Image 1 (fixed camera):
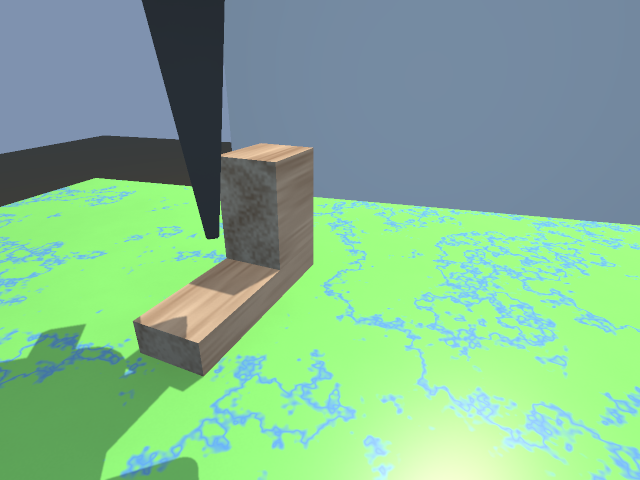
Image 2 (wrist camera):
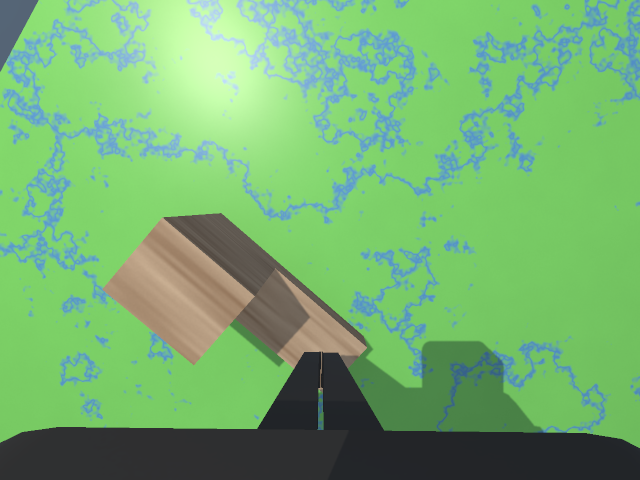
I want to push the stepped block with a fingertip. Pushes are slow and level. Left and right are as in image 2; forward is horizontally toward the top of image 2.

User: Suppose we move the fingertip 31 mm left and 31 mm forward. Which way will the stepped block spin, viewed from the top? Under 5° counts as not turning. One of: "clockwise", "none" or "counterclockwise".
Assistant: counterclockwise
